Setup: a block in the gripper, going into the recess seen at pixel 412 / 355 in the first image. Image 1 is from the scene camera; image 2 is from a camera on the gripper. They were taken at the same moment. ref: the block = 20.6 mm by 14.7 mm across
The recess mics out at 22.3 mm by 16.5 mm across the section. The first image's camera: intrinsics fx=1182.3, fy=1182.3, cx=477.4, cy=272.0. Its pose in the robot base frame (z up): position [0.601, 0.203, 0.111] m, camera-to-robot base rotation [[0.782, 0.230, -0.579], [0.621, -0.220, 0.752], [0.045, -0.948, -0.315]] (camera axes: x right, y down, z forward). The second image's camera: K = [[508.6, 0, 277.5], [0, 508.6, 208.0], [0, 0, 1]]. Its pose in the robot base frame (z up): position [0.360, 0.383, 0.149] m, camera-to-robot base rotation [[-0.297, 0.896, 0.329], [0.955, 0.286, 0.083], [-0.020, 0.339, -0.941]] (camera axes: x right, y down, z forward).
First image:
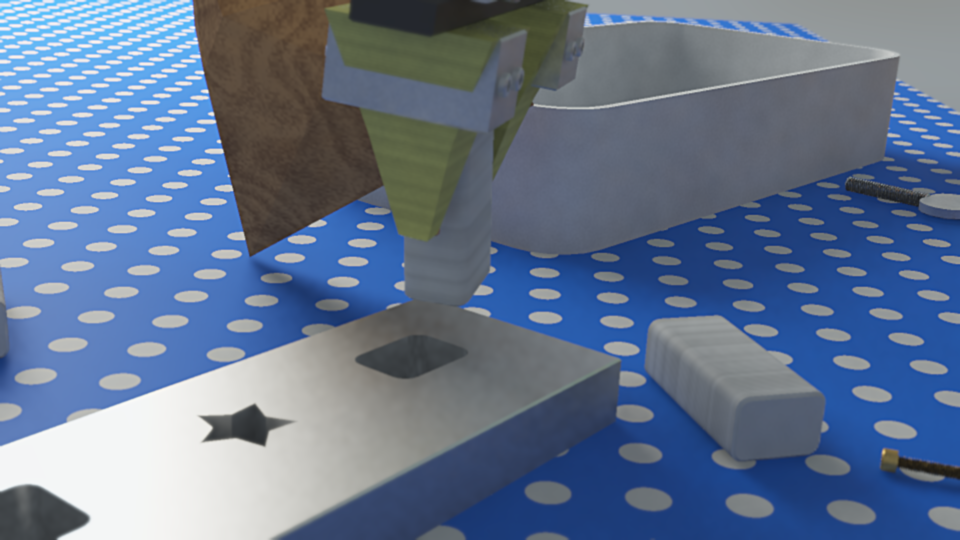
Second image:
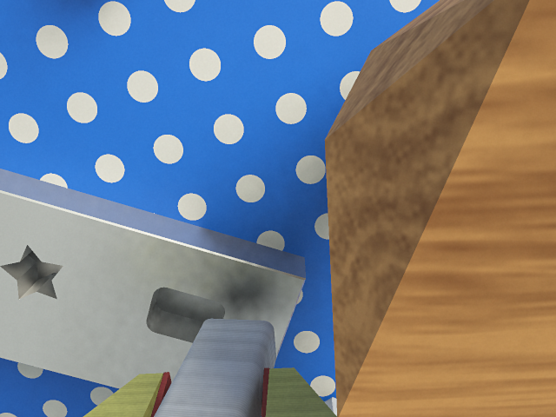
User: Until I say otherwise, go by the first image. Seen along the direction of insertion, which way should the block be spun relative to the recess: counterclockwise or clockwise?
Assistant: It should be spun clockwise.

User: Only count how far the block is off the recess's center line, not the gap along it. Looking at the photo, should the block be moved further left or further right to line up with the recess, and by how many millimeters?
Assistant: Further left, 7.3 mm

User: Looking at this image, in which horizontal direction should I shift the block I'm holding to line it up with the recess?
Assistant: To the left.
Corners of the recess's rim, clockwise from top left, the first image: (347, 359), (417, 332), (475, 351), (406, 382)

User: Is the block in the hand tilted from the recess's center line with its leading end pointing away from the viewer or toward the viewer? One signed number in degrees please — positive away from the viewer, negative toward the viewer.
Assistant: 8

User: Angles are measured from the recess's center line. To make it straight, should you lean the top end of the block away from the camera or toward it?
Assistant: away
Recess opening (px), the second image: (185, 317)
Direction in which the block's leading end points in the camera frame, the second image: [0.16, -0.36, 0.92]
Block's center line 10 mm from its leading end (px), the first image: (448, 243)
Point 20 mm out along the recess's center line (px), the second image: (171, 357)

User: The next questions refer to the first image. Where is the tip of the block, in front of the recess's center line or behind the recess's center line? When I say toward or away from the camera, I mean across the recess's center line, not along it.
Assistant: Behind

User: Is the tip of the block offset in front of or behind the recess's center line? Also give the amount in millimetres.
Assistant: 16.1 mm behind

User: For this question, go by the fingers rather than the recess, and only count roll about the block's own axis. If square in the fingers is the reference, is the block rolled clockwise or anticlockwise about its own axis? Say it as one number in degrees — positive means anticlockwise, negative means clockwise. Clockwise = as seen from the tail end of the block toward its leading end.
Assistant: 0
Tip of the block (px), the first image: (448, 283)
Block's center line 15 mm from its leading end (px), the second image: (226, 375)
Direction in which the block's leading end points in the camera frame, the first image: [-0.02, 0.89, 0.45]
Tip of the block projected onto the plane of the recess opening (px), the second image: (243, 319)
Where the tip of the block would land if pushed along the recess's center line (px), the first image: (446, 329)
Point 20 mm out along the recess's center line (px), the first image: (414, 266)
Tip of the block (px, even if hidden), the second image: (240, 340)
